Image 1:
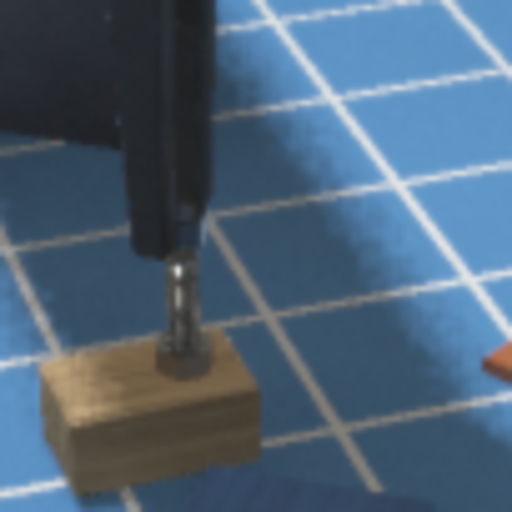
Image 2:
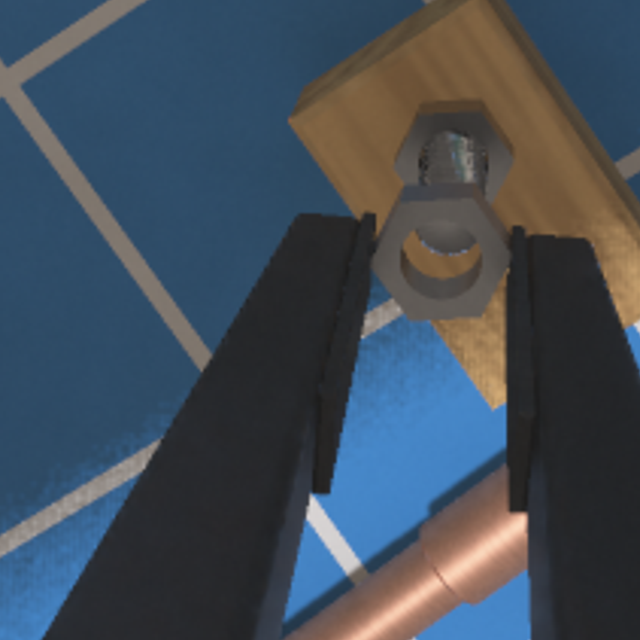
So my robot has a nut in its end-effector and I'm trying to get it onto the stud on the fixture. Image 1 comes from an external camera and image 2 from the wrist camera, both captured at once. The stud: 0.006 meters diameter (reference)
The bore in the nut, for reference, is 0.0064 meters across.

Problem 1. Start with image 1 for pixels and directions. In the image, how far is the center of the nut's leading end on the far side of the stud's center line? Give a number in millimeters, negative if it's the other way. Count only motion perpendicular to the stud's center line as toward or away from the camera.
+0.6

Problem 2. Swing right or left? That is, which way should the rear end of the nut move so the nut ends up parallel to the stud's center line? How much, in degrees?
0°
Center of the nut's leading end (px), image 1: (178, 237)
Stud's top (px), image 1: (181, 255)
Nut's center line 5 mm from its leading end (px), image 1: (177, 212)
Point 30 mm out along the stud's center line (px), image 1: (176, 103)
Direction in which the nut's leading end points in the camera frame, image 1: [0.02, 0.89, 0.46]
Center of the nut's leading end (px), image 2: (442, 240)
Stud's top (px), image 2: (449, 222)
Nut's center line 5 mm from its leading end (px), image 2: (441, 260)
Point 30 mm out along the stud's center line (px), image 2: (438, 357)
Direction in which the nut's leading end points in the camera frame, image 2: [0.05, -0.28, 0.96]
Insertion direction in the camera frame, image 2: [0.05, -0.28, 0.96]
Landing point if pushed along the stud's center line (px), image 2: (443, 228)
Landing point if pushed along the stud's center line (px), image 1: (179, 253)

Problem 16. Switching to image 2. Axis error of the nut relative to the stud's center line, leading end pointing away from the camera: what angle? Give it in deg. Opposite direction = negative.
0
